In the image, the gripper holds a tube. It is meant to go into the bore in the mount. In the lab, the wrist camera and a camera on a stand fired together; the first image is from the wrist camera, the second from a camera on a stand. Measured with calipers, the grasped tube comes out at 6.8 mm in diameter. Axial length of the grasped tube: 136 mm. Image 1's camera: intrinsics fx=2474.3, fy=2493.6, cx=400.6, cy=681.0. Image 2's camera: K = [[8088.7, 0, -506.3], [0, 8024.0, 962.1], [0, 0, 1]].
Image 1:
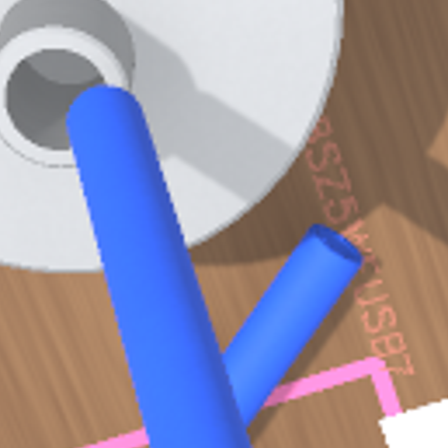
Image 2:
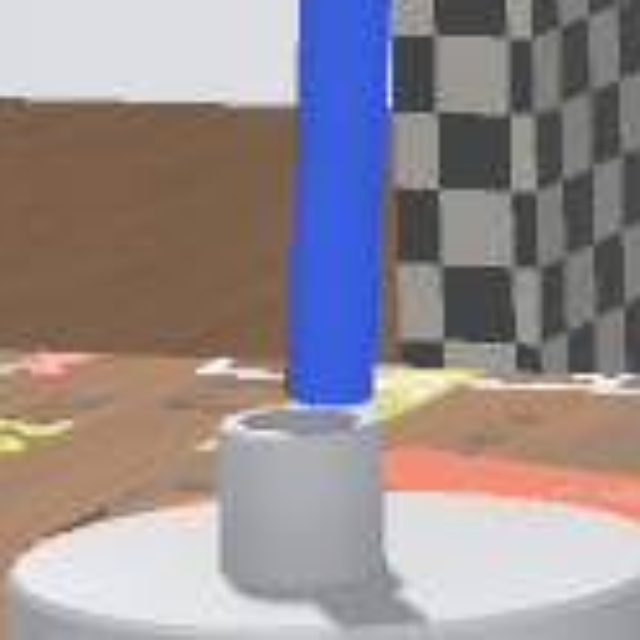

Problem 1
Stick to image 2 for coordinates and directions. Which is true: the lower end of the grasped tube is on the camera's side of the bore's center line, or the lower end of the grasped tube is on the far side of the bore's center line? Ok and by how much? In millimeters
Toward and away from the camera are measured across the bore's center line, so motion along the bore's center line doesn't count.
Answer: Camera's side, 4 mm
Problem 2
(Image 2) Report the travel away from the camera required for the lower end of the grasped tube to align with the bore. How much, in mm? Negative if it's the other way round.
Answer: +4
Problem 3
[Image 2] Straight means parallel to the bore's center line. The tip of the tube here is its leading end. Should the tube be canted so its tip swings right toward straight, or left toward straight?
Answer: Right
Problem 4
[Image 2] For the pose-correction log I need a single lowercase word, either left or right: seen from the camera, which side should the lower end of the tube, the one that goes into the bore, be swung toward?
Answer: right
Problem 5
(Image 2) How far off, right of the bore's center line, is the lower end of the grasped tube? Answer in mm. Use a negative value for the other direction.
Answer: +2
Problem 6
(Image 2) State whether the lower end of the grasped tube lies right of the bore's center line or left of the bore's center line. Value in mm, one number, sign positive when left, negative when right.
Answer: -2
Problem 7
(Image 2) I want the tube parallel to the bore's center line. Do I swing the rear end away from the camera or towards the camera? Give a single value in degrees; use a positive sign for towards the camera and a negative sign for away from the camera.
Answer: -9
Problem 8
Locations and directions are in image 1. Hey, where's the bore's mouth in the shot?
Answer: (57, 99)
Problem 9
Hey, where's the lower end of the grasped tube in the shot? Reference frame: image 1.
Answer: (105, 122)
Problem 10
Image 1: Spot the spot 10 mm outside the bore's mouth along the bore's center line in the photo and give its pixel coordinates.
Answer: (50, 140)
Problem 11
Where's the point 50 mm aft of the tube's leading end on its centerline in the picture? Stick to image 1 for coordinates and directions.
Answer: (190, 412)
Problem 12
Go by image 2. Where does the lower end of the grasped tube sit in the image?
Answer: (329, 392)
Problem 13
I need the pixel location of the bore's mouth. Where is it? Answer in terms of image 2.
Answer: (298, 419)
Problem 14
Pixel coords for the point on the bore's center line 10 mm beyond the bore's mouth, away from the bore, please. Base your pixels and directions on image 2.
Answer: (293, 291)
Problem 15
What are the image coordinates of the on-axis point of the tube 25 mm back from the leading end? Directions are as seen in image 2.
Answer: (342, 79)
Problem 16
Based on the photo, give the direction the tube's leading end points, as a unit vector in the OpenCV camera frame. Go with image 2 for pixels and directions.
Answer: [0.00, 0.91, 0.40]
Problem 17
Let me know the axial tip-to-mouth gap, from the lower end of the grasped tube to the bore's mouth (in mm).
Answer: 3 mm
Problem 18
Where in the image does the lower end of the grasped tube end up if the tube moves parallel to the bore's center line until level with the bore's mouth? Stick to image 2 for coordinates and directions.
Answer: (330, 427)
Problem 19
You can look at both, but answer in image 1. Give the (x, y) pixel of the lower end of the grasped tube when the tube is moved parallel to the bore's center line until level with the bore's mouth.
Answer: (106, 111)
